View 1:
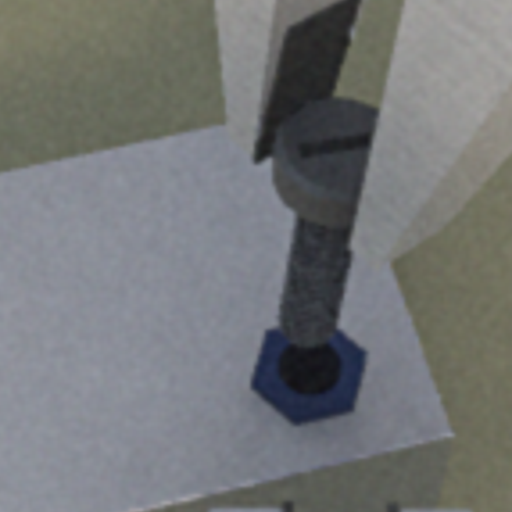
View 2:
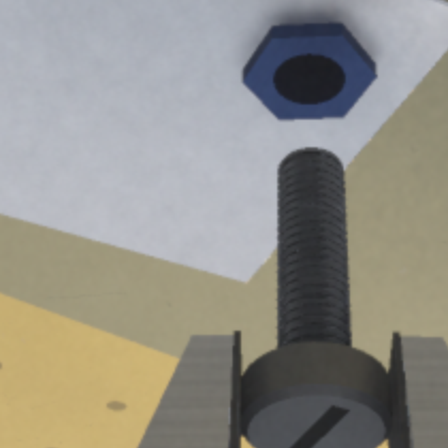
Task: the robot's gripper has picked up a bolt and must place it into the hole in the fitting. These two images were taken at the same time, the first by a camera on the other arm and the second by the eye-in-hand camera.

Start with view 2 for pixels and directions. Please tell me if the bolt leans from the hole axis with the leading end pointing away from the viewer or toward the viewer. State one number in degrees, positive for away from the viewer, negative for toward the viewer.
4.9

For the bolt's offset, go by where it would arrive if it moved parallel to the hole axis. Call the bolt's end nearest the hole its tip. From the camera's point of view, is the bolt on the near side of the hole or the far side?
The far side.

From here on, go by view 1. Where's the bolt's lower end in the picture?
(307, 322)

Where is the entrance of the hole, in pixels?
(309, 366)

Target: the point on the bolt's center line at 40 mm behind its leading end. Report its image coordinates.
(337, 167)

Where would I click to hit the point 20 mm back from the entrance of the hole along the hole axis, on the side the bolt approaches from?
(315, 305)

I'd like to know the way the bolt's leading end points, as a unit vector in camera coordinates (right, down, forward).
[-0.08, 0.50, 0.86]

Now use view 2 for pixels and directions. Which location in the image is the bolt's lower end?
(310, 169)

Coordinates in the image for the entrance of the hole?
(309, 79)

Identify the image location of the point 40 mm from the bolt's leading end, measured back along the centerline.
(315, 397)

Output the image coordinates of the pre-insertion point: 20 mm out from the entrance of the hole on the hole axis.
(310, 181)

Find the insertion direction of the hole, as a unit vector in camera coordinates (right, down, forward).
[0.01, -0.84, 0.54]

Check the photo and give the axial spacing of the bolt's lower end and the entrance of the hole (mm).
16 mm

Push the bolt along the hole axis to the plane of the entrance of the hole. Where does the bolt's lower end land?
(309, 87)

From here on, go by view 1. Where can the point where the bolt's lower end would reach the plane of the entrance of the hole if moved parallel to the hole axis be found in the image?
(303, 372)

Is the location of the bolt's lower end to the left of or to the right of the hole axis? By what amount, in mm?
Left, 1 mm

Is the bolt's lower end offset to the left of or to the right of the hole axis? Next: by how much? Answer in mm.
Left, 1 mm
